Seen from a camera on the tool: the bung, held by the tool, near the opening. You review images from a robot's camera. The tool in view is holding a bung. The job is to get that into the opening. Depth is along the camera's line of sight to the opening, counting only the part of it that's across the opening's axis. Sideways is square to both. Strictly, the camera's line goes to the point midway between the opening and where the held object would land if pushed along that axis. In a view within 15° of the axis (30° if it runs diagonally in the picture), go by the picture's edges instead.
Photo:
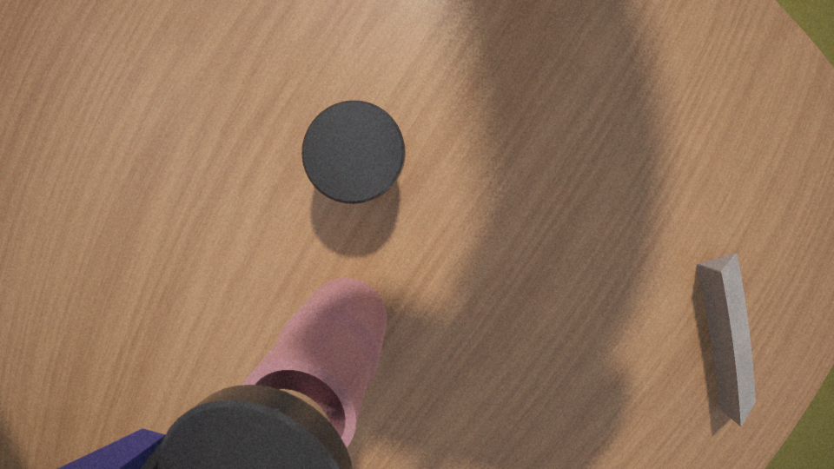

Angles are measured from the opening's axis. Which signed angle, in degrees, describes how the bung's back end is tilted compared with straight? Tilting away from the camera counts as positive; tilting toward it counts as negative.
-10°
